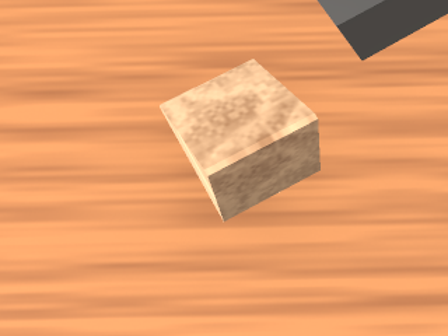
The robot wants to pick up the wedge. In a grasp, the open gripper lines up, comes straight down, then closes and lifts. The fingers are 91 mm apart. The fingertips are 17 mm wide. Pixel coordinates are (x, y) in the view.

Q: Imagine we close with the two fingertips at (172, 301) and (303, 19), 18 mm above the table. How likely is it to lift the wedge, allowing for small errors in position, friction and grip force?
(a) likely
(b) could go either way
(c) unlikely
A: b
